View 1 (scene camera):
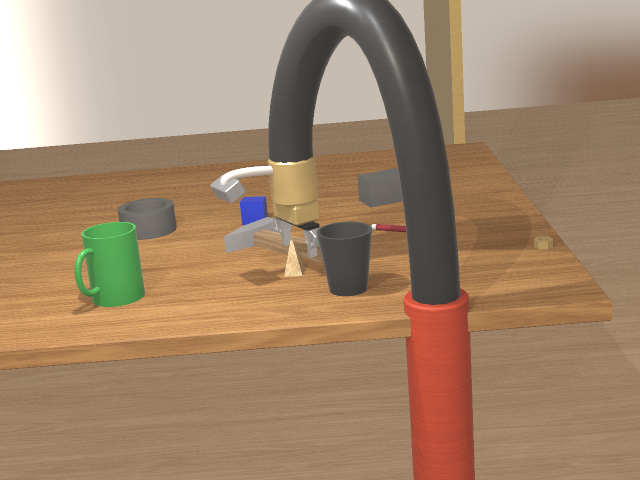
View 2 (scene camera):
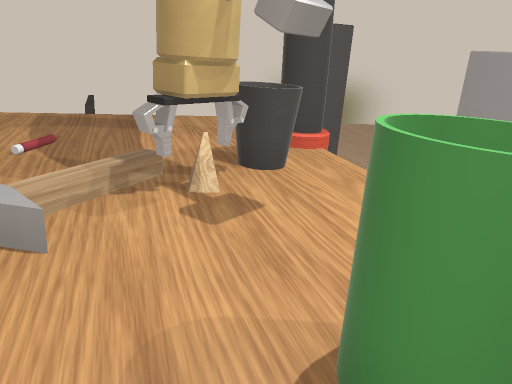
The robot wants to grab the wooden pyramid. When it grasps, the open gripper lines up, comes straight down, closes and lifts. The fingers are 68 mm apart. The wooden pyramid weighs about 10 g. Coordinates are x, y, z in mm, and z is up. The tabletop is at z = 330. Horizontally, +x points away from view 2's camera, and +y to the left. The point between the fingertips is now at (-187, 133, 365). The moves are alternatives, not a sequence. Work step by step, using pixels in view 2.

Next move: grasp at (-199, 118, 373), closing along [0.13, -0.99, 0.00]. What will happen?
Open fingertips: (173, 143) and (247, 146)
Their height above the table: 43 mm
Way in: clear.
The fingers overlap it by 11 mm from their tips.
Width at the pads: 8 mm
Once gripped, the pads press on it about 15° from head-on.
Weight: about 10 g
Center of mass: (204, 172), 2 mm horizontally from the middle of where it's gripped
The pads can hold that.
Answer: It's held firmly, and lifts cleanly.

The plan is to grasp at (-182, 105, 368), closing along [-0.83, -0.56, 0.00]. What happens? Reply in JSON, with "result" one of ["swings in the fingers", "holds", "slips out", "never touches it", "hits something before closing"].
Open fingertips: (209, 139) and (244, 155)
Their height above the table: 38 mm
Way in: clear.
Between the pads: nothing. They close 9 mm to the side of it.
Answer: {"result": "never touches it"}
